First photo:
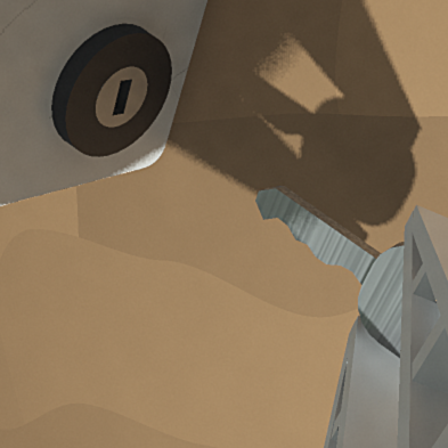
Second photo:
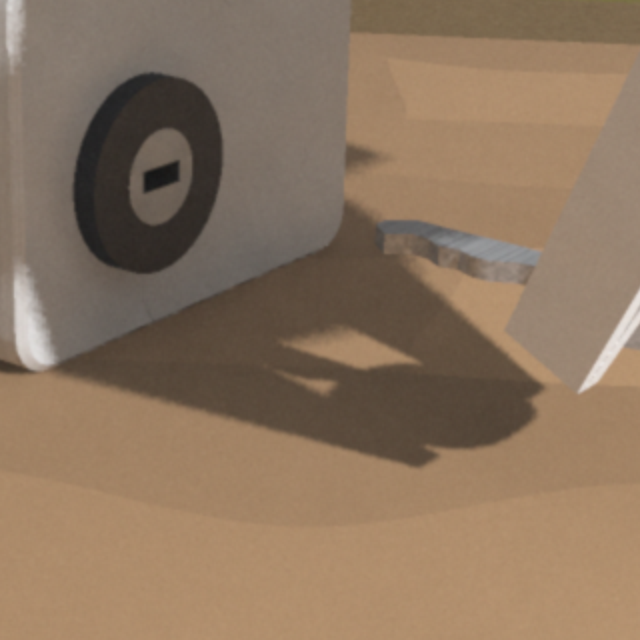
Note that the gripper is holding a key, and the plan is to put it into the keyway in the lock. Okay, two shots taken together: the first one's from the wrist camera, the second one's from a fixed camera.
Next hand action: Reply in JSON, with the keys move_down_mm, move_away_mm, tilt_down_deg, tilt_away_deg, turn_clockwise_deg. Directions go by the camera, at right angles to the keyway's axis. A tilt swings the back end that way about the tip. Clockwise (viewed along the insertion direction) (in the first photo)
{"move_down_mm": 0.0, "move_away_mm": 0.1, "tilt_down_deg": 0, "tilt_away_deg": 0, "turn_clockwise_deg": 0}
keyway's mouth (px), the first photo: [122, 97]
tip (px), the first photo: [261, 194]
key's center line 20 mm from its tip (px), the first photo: [344, 253]
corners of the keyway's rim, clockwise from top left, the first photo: [120, 80], [132, 78], [123, 113], [112, 115]
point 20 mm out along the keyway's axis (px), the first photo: [199, 150]
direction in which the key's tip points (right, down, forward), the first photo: [-0.81, -0.57, 0.17]
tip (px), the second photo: [380, 231]
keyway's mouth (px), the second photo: [161, 176]
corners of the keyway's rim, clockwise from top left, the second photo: [142, 171], [179, 159], [179, 181], [142, 194]
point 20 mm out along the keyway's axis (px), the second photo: [280, 207]
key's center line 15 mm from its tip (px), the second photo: [481, 258]
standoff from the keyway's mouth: 36 mm
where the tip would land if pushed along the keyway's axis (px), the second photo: [161, 175]
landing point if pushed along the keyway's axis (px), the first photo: [121, 97]

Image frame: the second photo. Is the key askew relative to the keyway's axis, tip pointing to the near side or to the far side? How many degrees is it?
0.4° to the far side

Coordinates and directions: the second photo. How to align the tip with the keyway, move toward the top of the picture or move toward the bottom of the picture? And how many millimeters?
0 mm
